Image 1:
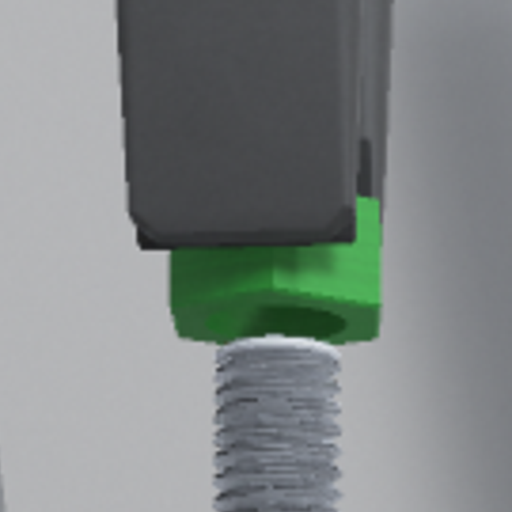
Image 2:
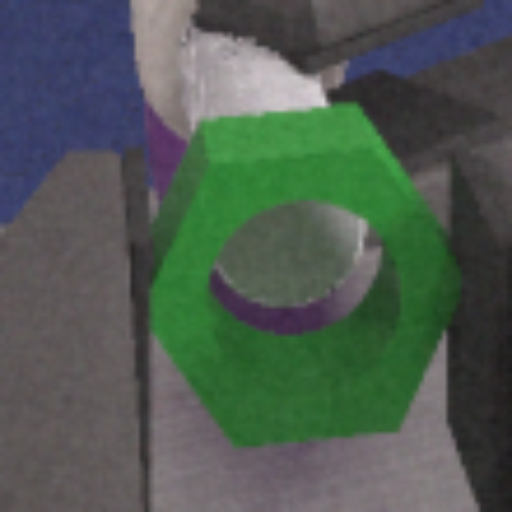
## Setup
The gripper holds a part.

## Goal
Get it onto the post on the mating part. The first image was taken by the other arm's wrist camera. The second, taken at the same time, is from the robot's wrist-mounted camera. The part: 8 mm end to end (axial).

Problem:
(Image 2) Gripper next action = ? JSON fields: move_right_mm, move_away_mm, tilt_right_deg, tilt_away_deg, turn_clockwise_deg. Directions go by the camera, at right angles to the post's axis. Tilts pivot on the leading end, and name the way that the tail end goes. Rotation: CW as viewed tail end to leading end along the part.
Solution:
{"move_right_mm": 0.0, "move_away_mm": -0.1, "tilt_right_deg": 0, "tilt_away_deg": 0, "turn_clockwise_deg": 0}
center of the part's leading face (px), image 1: (276, 324)
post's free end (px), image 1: (277, 352)
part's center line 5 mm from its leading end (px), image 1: (276, 261)
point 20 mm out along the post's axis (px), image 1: (277, 109)
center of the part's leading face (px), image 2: (289, 243)
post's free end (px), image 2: (285, 229)
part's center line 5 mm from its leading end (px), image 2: (298, 274)
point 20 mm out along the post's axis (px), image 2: (319, 364)
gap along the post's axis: 2 mm
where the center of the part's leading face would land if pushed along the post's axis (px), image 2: (286, 230)
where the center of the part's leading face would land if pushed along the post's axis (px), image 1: (276, 351)
